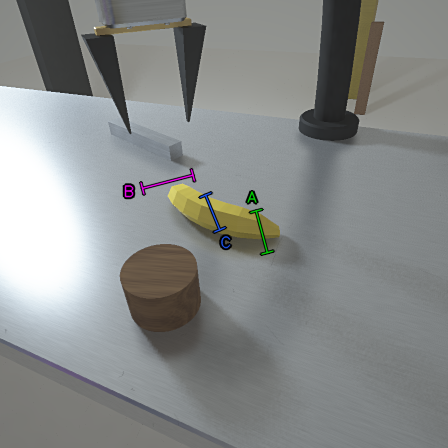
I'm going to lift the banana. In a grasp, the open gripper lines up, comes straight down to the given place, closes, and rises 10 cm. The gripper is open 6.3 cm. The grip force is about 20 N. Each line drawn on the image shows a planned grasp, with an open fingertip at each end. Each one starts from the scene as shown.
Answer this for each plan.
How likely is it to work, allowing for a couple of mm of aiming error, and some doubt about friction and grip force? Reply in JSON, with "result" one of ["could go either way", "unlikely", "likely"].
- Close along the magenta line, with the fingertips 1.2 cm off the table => {"result": "unlikely"}
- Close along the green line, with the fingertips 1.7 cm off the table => {"result": "unlikely"}
